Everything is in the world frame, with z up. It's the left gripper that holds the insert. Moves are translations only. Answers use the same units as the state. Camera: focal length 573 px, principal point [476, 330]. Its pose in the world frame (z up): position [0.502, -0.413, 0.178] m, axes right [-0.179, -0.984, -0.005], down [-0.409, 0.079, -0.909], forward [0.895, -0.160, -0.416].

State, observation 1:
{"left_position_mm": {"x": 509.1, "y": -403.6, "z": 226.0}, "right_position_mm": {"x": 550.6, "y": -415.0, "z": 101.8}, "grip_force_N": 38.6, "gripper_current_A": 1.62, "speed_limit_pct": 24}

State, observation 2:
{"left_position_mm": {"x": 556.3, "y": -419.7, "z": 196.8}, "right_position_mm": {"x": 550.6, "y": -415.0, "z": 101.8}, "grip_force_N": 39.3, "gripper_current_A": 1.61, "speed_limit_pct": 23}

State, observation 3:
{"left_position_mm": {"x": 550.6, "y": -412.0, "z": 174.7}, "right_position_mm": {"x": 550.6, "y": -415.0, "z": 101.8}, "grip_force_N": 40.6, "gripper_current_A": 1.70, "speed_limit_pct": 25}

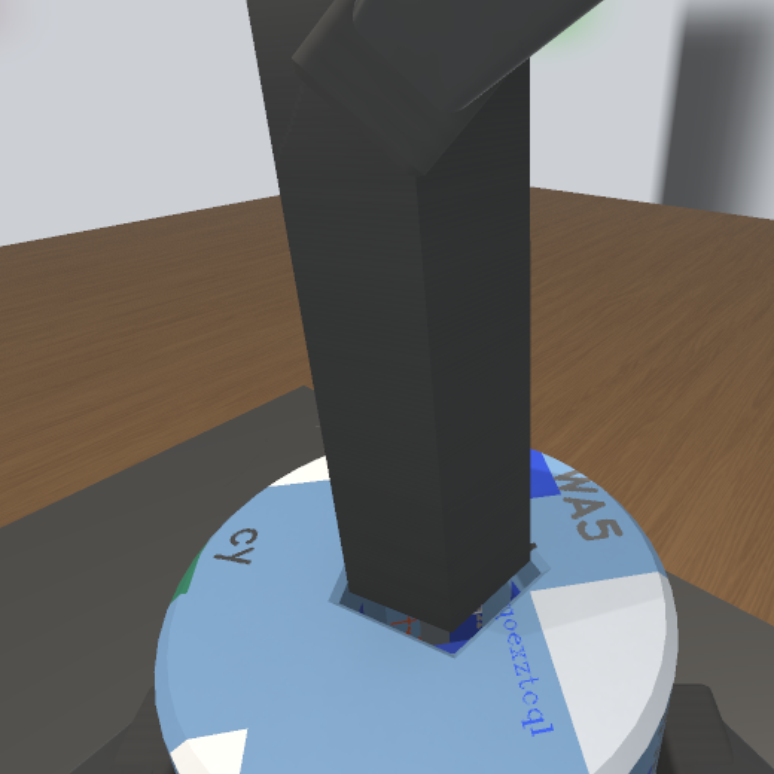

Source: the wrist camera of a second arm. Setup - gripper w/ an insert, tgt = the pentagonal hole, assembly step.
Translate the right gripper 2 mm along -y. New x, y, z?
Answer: {"x": 550.6, "y": -417.0, "z": 101.8}
